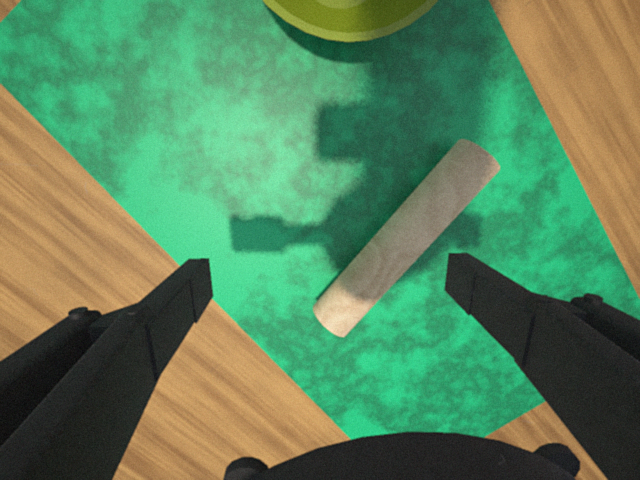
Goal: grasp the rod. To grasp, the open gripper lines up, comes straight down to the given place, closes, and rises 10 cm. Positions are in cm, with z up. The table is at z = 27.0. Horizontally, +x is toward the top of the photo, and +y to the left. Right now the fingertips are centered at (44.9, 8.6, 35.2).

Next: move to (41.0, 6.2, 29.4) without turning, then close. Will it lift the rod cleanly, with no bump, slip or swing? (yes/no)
no

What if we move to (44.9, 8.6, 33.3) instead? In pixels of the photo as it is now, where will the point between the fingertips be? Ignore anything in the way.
(327, 259)

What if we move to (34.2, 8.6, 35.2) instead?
(328, 457)

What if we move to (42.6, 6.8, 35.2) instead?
(368, 319)

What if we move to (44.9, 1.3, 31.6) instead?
(454, 247)
